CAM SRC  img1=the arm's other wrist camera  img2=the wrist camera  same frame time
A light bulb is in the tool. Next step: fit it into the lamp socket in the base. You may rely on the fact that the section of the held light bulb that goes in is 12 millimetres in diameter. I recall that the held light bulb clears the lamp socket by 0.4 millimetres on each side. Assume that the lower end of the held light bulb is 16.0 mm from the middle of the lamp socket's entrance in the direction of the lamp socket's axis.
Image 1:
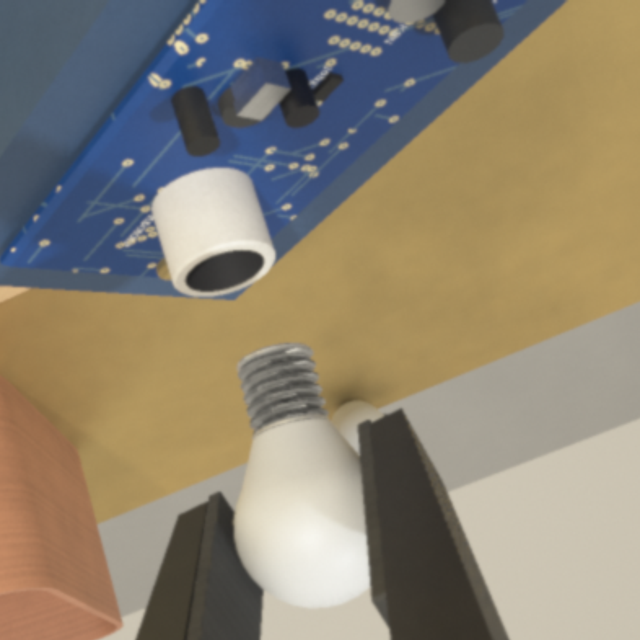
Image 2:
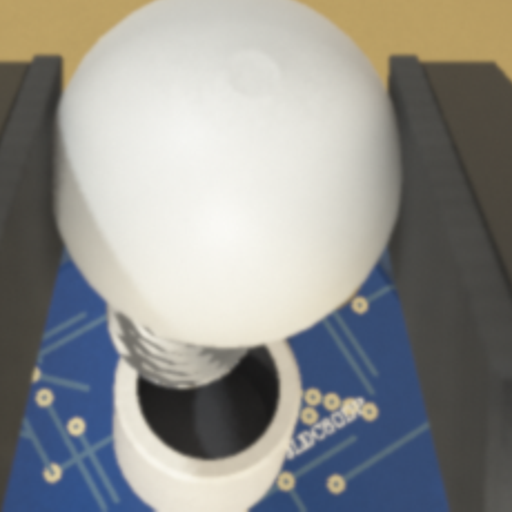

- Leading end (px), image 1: (273, 357)
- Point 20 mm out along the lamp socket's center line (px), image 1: (261, 389)
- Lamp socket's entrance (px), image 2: (208, 385)
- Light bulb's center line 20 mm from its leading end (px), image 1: (305, 484)
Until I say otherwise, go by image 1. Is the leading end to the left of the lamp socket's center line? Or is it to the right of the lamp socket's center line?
Right
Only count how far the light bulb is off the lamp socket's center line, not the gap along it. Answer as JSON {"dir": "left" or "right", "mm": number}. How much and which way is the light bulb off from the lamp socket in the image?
{"dir": "right", "mm": 3.1}
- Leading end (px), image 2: (179, 316)
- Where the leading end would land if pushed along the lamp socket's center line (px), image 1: (244, 263)
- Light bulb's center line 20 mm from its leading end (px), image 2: (213, 204)
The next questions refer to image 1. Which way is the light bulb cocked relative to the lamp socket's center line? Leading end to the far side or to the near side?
Near side
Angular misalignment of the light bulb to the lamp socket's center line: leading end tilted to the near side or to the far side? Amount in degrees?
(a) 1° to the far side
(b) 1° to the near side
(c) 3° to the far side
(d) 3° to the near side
d
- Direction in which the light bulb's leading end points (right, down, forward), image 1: [-0.23, -0.95, 0.22]
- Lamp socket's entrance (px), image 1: (225, 271)
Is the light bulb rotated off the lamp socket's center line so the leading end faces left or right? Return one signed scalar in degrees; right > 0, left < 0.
4
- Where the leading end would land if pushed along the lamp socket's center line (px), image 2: (171, 383)
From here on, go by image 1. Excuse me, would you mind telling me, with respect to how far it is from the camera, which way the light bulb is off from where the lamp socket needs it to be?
Too near the camera
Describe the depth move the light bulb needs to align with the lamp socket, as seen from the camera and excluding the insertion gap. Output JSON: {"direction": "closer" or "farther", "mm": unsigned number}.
{"direction": "farther", "mm": 0.7}
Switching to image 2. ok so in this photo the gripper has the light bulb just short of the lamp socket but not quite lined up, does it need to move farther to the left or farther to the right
farther to the right
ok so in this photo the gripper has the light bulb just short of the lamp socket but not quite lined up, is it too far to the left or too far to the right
too far to the left
